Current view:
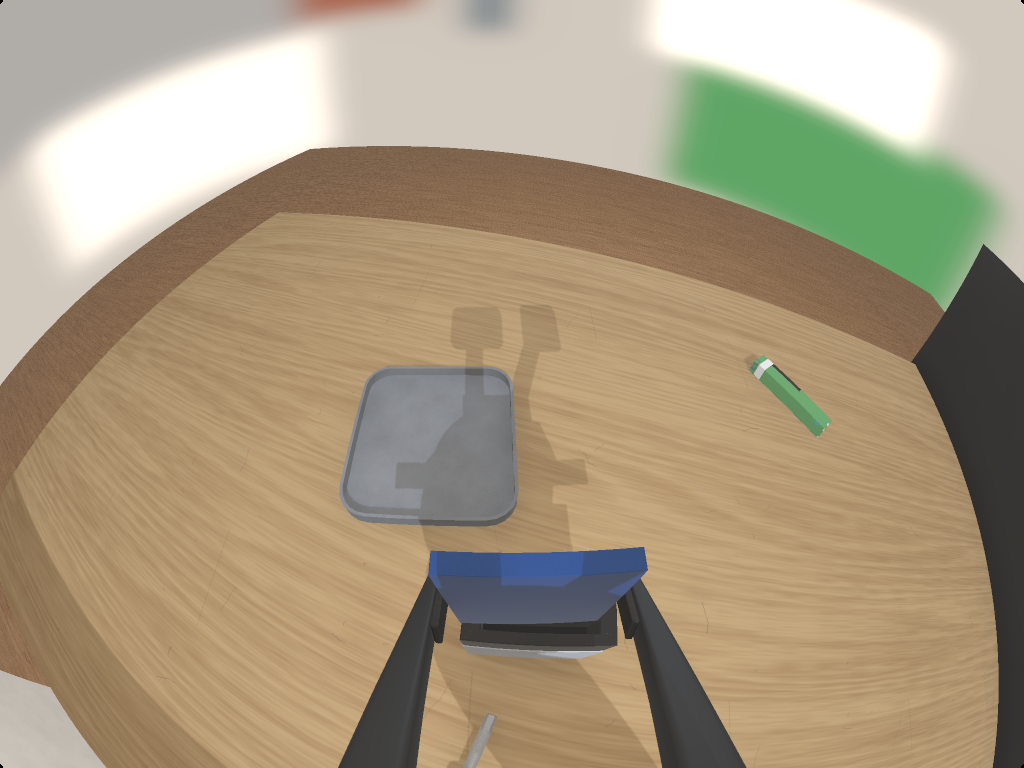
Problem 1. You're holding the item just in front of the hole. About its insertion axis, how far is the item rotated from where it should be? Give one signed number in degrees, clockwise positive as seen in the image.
-4°
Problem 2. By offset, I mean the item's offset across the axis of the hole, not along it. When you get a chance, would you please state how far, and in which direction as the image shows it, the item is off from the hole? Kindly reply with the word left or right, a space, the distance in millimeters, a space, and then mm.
left 7 mm
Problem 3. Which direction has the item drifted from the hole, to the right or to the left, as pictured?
It has drifted to the left.
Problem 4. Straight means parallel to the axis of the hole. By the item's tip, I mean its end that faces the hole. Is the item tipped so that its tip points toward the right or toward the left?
Its tip points toward the right.
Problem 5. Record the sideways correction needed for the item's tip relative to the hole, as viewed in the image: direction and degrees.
Left, 3°
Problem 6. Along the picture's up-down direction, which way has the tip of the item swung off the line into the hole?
Downward
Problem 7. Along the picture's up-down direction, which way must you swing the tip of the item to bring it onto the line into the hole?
Upward
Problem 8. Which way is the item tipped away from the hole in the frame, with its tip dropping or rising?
dropping
